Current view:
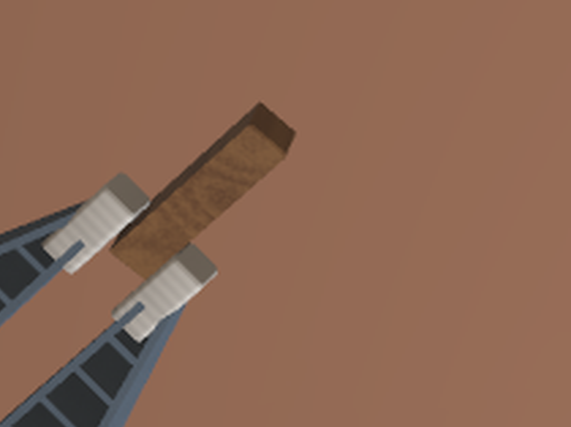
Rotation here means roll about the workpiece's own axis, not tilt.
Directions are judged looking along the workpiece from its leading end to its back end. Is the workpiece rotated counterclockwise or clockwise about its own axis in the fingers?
counterclockwise
